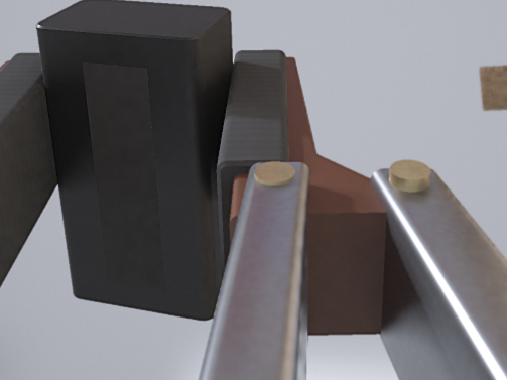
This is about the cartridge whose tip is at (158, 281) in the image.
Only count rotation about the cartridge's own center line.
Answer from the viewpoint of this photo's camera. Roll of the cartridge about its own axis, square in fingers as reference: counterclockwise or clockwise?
clockwise
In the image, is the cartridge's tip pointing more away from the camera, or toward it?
away
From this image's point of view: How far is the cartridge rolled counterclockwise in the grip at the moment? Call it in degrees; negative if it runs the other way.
-15
